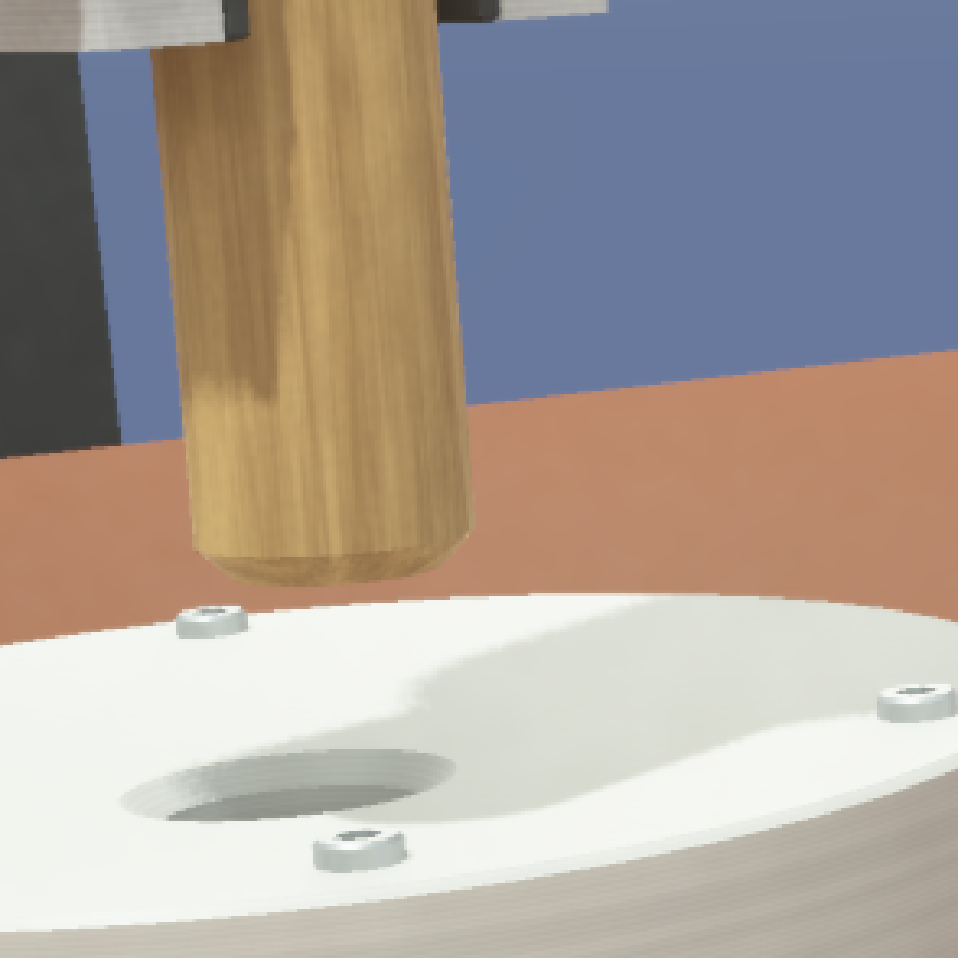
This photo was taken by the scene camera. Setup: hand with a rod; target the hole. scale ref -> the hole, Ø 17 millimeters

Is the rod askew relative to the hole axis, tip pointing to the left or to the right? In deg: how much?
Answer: 1 deg left
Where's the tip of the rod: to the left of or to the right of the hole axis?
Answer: right
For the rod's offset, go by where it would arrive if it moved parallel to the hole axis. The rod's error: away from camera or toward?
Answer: Toward the camera.
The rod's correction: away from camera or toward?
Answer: Away from the camera.
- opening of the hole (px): (289, 784)
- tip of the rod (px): (338, 570)
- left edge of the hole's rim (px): (150, 798)
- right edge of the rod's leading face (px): (444, 562)
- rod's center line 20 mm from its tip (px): (309, 228)
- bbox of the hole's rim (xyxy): [150, 755, 426, 814]
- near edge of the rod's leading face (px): (341, 585)
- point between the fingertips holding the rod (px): (271, 32)
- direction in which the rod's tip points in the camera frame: [0.05, 0.98, 0.19]
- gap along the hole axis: 15.5 mm
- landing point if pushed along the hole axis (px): (364, 827)
